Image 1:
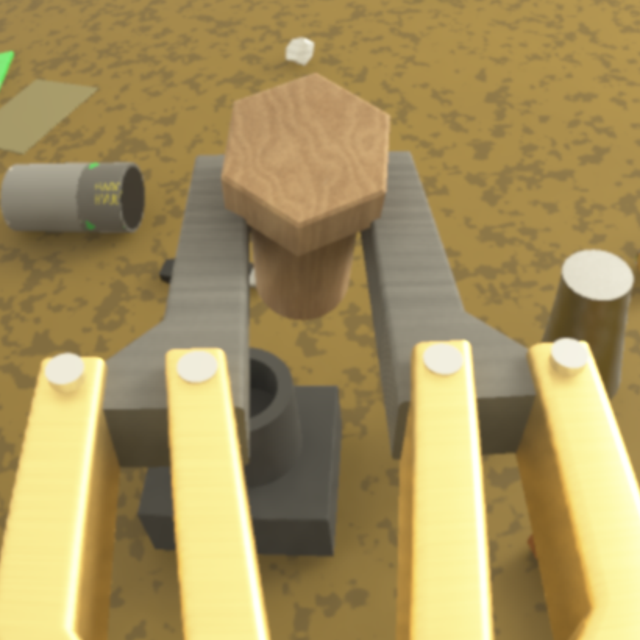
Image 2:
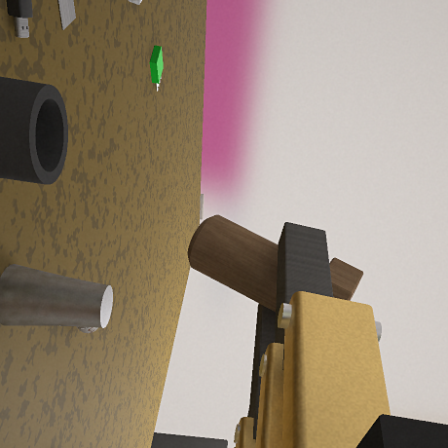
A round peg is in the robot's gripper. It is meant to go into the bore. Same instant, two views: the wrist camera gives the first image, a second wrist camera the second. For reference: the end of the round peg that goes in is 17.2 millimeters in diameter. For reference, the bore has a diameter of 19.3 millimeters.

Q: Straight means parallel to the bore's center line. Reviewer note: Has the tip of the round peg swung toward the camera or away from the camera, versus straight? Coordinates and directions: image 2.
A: The tip has swung 17° away from the camera.
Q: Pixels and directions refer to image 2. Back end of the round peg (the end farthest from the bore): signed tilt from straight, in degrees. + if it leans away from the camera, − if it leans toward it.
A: -17°
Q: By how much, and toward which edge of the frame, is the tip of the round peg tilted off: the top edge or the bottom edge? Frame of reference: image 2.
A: 17° toward the top edge
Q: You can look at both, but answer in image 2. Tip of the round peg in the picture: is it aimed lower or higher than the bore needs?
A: higher
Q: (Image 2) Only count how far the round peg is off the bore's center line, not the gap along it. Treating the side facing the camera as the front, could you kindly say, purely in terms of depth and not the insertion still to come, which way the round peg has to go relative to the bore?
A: Toward the front
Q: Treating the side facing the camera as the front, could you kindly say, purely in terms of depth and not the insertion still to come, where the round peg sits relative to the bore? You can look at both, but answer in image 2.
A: Behind it
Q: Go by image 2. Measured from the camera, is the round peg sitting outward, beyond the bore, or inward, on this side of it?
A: Outward
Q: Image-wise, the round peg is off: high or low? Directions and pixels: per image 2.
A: Low
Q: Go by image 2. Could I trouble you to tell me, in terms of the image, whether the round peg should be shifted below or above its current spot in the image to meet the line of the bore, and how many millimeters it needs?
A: Above, 22 mm
